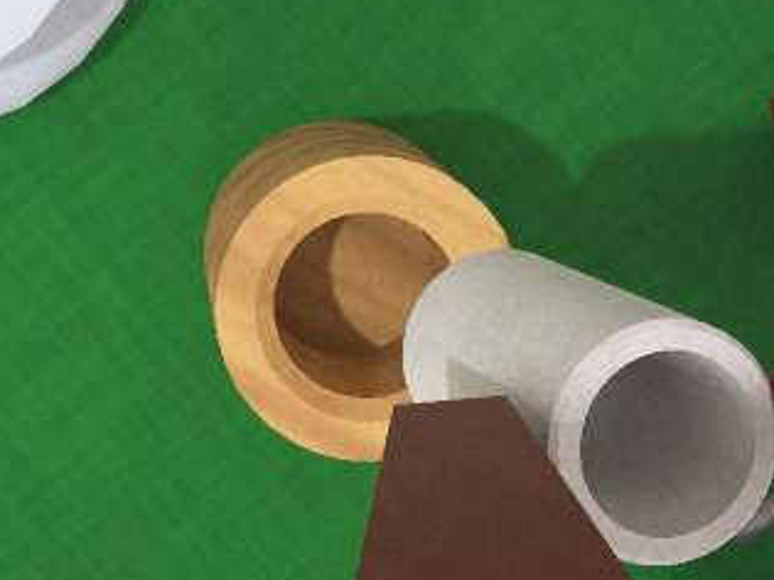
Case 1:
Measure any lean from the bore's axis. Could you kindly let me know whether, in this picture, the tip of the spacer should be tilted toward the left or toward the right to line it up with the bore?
The tip should be tilted toward the right.
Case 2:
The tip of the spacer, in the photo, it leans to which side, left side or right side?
left
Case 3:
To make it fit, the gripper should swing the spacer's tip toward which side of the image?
Right
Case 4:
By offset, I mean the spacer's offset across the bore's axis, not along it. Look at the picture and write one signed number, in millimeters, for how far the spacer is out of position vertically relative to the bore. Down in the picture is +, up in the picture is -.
-2.8 mm
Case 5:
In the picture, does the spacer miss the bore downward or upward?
It misses upward in the picture.
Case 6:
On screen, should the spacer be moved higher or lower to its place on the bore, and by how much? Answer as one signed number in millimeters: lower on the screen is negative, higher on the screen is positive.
-2.8 mm
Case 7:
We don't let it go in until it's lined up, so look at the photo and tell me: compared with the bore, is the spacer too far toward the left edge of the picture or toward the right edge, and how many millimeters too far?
Toward the right edge, 7.5 mm
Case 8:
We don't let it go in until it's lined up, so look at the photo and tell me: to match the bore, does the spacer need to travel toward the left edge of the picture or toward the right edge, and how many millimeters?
Toward the left edge, 7.5 mm
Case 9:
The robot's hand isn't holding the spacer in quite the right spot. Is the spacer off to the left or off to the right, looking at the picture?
It's off to the right.
